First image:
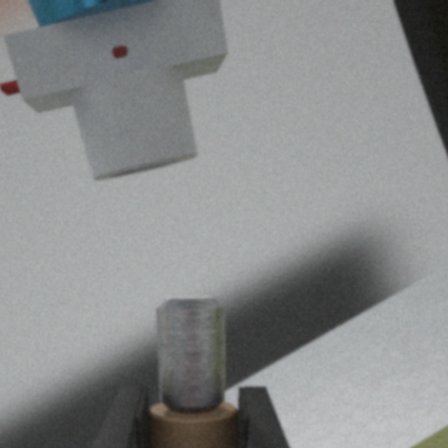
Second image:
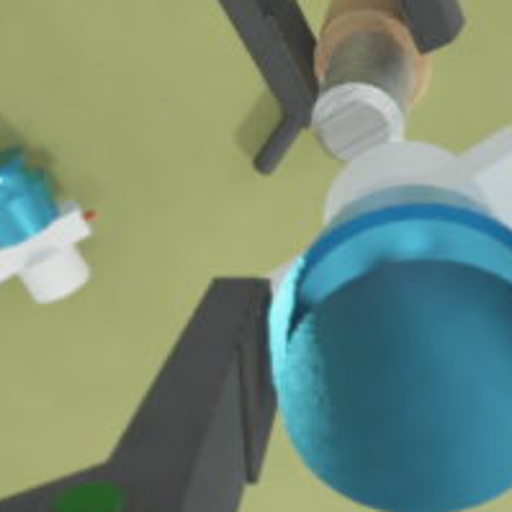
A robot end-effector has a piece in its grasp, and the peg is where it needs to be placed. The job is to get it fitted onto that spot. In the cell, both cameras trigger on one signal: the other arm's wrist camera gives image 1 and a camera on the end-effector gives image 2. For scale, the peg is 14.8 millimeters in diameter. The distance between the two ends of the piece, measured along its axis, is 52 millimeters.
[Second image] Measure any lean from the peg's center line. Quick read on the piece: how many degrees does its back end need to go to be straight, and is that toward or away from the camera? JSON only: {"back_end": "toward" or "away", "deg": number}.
{"back_end": "away", "deg": 12}
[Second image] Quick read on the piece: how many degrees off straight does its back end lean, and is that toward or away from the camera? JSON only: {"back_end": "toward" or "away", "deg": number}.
{"back_end": "toward", "deg": 12}
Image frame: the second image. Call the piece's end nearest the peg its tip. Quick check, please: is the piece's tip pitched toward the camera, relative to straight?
No
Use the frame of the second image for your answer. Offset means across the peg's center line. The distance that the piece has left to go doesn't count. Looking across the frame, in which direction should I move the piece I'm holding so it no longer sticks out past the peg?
To the left.
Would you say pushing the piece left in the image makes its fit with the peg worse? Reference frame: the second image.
No
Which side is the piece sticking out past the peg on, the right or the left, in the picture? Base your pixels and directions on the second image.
right
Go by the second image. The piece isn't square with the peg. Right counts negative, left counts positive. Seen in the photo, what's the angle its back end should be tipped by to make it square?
4°
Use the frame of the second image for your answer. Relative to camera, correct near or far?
Far
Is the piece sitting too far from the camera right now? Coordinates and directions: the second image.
No
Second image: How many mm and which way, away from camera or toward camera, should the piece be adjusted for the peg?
2.0 mm away from the camera.
